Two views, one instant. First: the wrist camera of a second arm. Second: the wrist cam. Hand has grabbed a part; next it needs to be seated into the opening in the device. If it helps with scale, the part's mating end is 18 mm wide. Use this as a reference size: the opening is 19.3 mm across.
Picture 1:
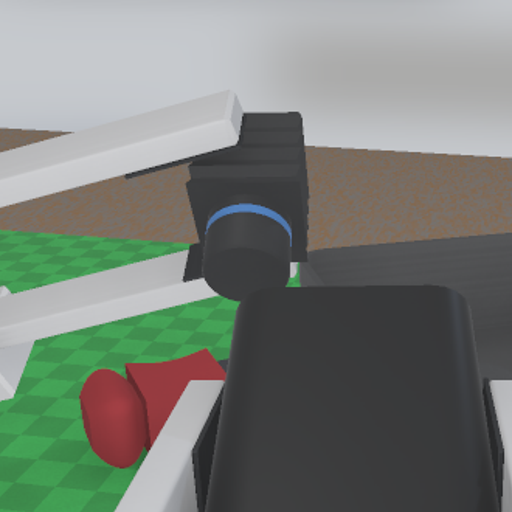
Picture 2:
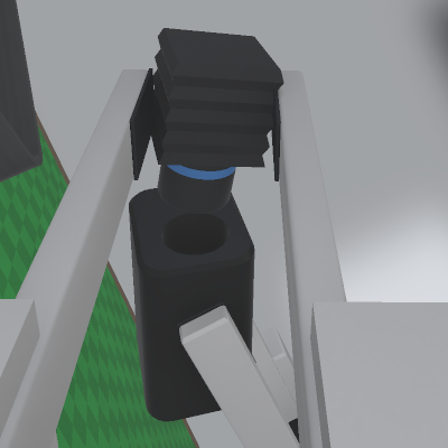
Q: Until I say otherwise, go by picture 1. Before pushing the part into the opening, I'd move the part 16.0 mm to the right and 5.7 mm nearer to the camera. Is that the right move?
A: Not yet. Swing the part's tail end 2° to the right and 9° further from the camera, pivoting on its leading end. Then make that move, and slide it straight in.
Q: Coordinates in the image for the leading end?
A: (246, 276)
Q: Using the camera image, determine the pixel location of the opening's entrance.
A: (322, 346)
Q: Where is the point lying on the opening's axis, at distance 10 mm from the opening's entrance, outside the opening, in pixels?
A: (324, 310)
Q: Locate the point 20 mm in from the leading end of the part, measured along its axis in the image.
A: (251, 207)
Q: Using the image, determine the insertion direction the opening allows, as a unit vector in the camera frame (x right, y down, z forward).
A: [0.04, 0.69, -0.72]
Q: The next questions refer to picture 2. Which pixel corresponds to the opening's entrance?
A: (195, 232)
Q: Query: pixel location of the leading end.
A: (193, 193)
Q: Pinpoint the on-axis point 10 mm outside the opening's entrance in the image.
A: (194, 203)
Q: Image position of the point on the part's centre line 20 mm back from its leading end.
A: (206, 120)
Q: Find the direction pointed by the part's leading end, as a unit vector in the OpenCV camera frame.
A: [-0.18, 0.92, 0.34]
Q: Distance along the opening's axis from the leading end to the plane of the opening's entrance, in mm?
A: 24.7 mm
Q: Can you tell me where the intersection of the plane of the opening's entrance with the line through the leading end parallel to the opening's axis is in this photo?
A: (194, 273)
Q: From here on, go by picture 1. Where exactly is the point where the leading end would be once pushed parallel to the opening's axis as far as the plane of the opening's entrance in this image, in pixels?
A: (233, 360)
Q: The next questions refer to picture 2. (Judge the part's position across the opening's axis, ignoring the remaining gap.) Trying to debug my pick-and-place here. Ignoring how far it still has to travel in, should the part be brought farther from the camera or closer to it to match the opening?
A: Farther
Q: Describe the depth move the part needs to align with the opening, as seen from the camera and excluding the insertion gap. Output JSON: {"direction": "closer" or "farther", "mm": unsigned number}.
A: {"direction": "farther", "mm": 17.0}
